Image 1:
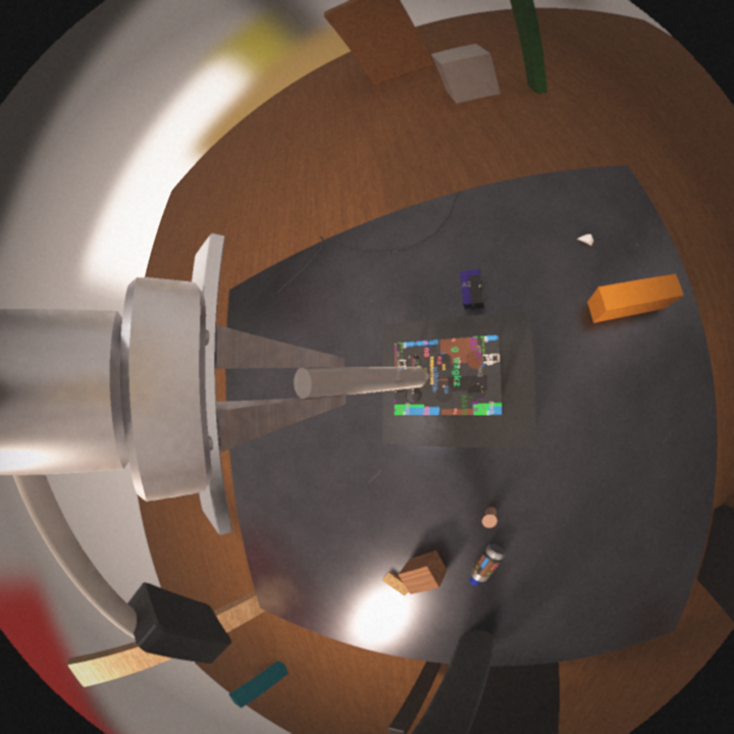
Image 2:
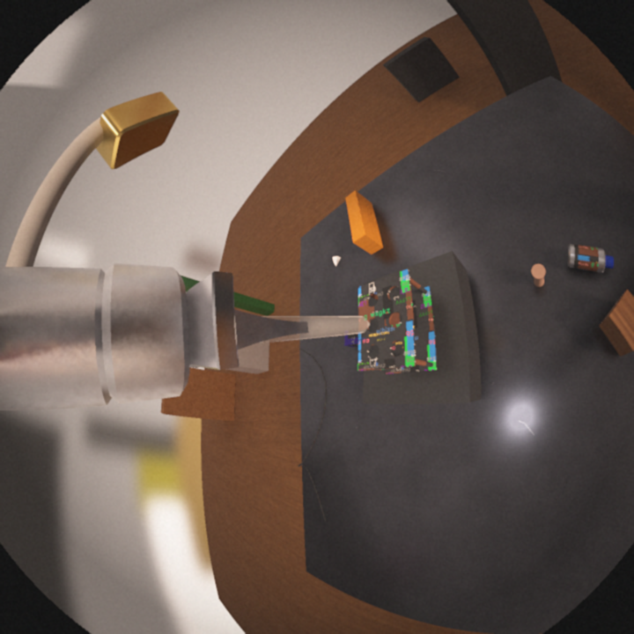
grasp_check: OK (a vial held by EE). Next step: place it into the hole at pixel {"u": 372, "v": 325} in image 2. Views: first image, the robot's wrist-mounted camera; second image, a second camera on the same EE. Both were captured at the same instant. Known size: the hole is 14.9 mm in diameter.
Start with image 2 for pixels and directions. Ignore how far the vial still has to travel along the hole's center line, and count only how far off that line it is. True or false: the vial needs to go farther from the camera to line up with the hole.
True
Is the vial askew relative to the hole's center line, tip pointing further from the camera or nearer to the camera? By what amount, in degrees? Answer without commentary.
Further, 12°
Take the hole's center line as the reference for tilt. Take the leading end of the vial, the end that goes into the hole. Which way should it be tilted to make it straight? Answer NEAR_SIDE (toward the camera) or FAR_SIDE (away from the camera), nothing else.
NEAR_SIDE
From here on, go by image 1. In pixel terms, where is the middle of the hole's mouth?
(443, 361)
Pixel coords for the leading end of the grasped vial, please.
(427, 376)
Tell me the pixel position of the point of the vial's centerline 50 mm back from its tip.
(385, 378)
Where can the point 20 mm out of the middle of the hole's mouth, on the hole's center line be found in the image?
(438, 357)
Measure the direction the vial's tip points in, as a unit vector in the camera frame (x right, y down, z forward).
[0.68, 0.00, 0.74]
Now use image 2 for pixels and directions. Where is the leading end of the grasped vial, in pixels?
(368, 324)
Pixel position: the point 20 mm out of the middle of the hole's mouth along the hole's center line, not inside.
(360, 320)
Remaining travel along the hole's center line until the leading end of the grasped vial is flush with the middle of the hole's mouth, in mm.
26.3 mm
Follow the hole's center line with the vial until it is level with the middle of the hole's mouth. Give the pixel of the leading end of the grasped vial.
(385, 330)
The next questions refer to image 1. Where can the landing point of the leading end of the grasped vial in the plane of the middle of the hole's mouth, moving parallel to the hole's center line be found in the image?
(435, 379)
